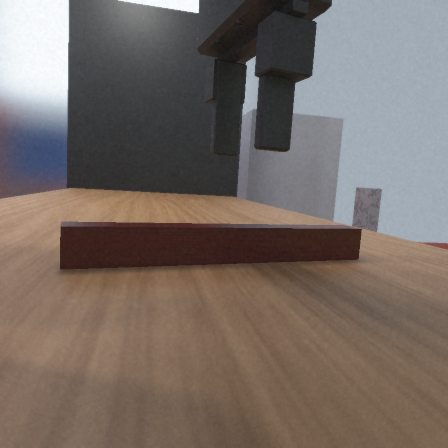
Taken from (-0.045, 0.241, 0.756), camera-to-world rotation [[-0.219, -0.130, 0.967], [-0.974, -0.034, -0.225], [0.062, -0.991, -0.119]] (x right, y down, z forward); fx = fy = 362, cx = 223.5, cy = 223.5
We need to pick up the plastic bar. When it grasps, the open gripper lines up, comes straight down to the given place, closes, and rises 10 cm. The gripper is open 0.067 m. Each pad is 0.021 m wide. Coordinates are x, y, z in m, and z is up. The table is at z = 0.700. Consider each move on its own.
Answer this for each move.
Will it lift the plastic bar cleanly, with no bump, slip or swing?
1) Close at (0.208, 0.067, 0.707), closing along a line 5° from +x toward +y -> Yes
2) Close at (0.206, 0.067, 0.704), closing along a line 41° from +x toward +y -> No
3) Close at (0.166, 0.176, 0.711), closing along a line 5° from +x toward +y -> No
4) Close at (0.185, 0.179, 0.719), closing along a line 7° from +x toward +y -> Yes
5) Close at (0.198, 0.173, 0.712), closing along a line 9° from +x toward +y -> Yes
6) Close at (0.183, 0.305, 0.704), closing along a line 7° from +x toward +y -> No
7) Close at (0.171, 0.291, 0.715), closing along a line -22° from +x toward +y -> No
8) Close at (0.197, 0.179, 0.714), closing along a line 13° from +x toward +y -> Yes
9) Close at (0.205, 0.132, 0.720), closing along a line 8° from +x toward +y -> Yes
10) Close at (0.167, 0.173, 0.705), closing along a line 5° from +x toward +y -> No
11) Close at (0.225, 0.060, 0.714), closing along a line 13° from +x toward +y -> No
